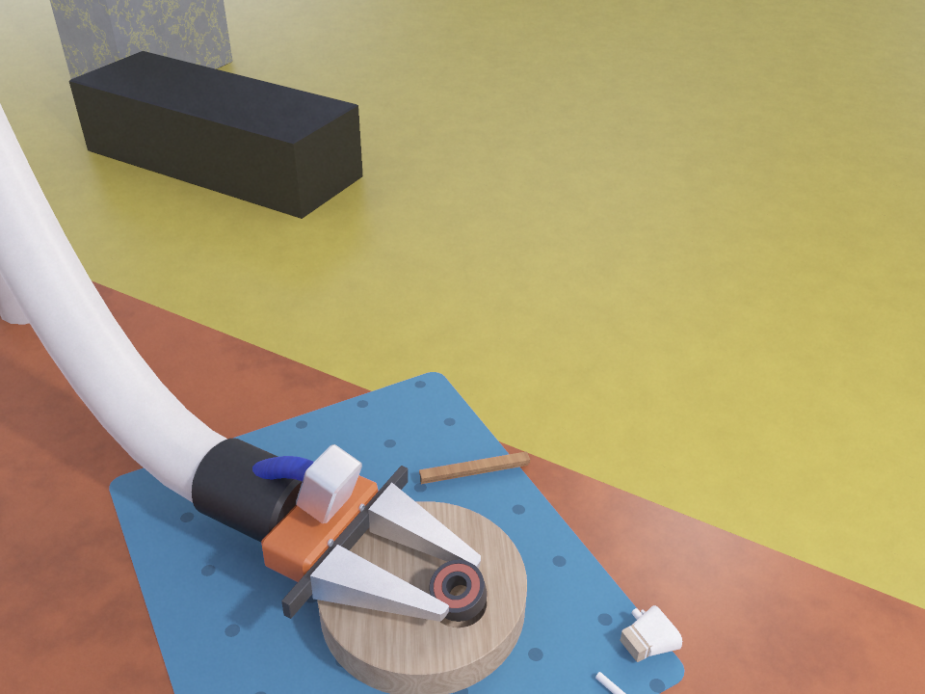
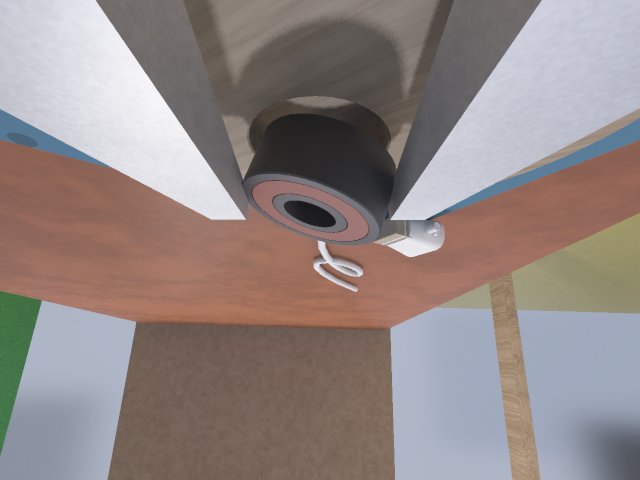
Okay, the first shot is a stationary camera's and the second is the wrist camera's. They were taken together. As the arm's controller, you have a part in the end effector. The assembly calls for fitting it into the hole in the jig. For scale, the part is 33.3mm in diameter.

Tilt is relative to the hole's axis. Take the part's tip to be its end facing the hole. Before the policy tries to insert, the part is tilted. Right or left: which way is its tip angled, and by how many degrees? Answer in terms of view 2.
Right, 16 degrees

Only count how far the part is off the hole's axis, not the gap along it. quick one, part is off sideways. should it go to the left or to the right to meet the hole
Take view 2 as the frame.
to the left

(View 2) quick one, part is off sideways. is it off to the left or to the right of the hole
to the right
